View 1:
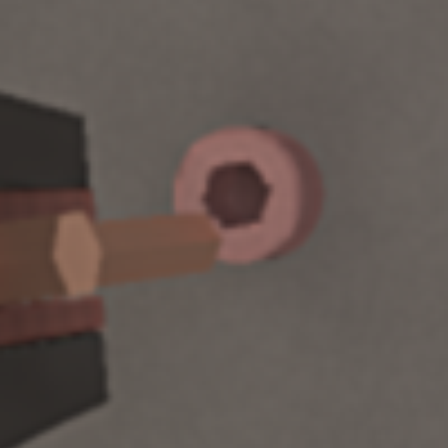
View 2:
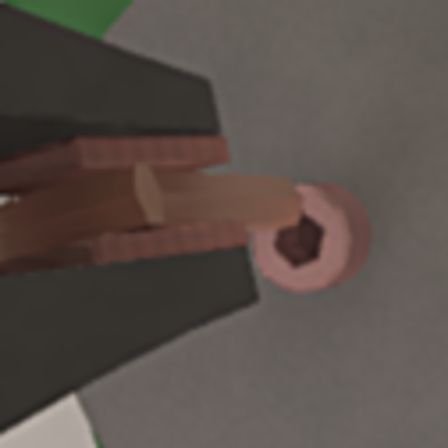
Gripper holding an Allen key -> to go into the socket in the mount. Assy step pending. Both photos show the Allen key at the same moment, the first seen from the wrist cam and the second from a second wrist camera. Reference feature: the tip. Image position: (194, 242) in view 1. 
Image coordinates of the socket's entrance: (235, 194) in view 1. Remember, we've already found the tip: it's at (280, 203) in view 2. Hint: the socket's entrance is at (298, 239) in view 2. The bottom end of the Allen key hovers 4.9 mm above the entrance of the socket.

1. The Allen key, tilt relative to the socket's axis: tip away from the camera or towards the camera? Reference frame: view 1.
Towards
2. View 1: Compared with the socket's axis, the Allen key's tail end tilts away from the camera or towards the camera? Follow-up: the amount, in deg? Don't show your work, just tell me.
8° away
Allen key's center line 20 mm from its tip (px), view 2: (197, 203)
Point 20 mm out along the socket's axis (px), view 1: (121, 196)
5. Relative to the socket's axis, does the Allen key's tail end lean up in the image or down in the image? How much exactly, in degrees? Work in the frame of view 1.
1° down
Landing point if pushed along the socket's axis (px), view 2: (304, 201)
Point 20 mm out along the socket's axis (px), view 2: (186, 258)
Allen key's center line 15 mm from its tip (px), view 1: (71, 257)
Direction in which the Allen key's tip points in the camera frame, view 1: [0.36, -0.02, 0.93]
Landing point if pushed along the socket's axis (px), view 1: (220, 241)
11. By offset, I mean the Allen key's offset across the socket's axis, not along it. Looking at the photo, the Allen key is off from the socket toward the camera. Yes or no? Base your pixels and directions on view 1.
No
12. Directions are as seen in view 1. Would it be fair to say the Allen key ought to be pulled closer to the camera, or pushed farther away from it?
pulled
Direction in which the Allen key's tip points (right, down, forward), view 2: [0.15, 0.04, 0.99]
